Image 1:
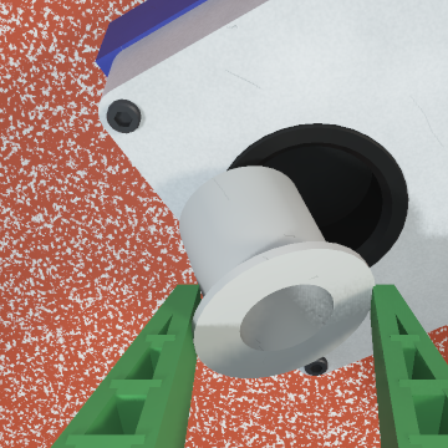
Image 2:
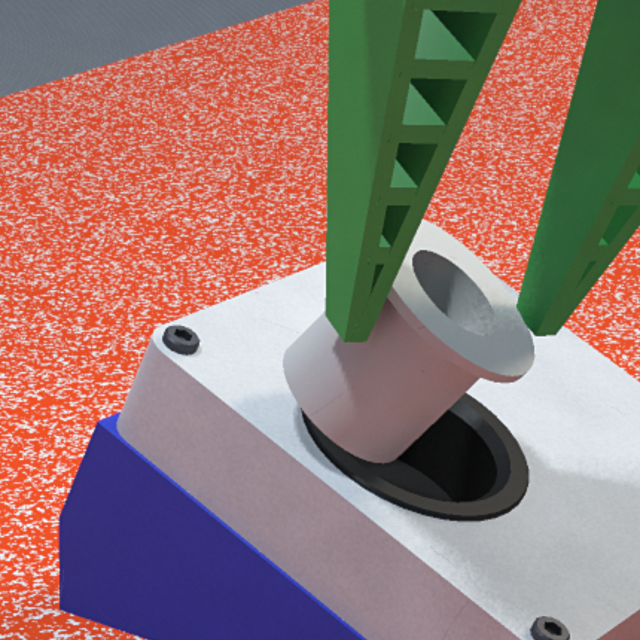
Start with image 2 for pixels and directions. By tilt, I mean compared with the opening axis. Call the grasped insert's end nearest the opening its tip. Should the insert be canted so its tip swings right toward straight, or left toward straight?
Right
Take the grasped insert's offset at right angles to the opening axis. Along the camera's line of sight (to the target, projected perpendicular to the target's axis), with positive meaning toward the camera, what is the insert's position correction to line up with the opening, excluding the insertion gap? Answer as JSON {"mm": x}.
{"mm": -8.2}
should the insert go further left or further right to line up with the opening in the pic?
further right
